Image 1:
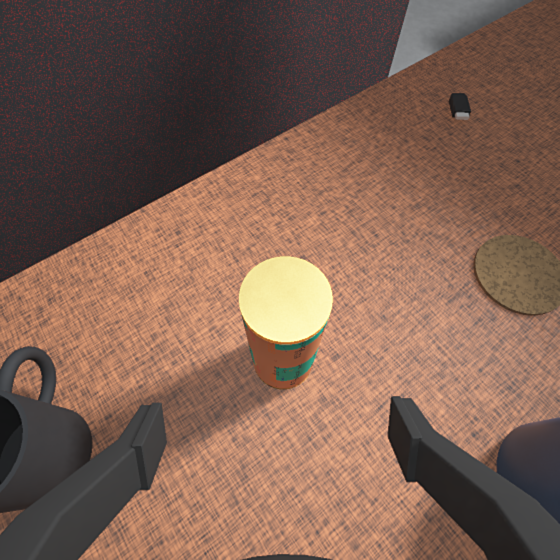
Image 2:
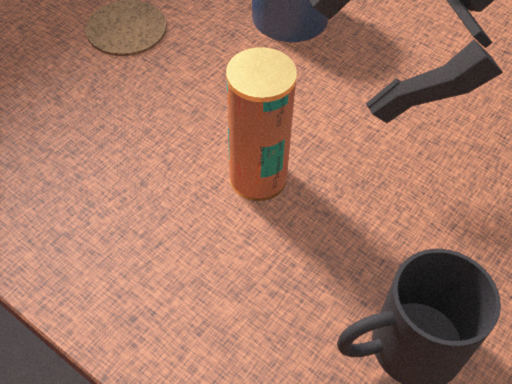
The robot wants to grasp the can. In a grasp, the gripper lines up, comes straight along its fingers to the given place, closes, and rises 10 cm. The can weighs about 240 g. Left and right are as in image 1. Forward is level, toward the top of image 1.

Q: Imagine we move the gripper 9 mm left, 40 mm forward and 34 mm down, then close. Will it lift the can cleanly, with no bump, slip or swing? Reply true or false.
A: false

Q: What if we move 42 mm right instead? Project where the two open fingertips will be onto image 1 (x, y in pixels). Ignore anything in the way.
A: (251, 422) and (474, 416)

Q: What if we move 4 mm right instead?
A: (172, 422) and (396, 416)

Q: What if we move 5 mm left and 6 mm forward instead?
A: (155, 409) and (376, 403)

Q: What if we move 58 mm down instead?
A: (190, 433) and (364, 428)
